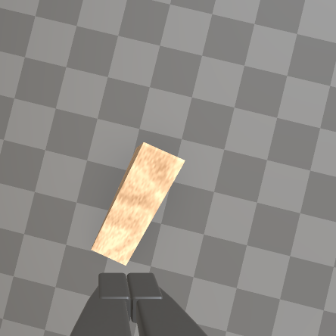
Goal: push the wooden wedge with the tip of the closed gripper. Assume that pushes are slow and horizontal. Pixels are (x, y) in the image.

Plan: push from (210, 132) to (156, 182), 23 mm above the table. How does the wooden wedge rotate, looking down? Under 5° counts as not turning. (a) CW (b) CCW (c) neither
c
